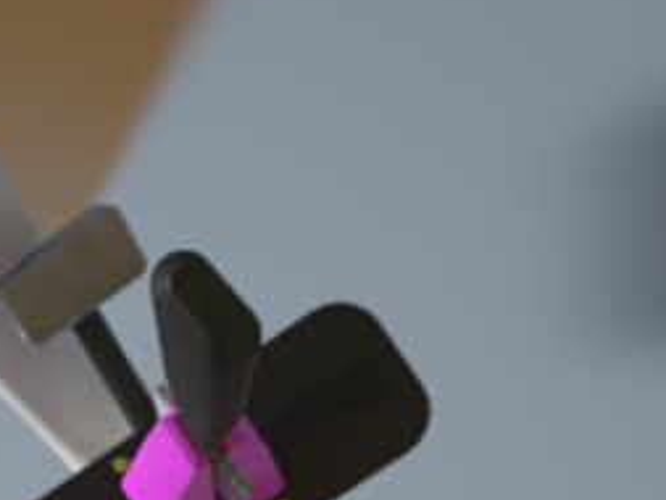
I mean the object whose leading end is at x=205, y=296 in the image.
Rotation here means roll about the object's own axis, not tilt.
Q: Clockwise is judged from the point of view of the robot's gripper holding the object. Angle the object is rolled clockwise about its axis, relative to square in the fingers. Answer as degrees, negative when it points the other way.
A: 6.9

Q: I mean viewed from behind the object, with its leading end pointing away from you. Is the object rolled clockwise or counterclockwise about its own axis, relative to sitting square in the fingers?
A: Clockwise

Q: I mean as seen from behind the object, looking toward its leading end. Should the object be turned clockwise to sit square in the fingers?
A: No

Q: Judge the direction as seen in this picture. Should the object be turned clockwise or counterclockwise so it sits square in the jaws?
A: Clockwise
